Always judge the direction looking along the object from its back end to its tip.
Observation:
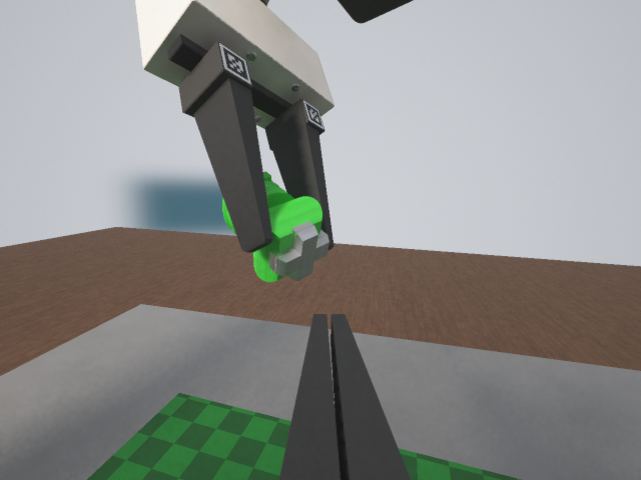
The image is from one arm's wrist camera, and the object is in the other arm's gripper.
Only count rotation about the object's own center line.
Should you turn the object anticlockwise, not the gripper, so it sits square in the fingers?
Yes

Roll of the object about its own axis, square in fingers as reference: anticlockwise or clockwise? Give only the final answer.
Clockwise
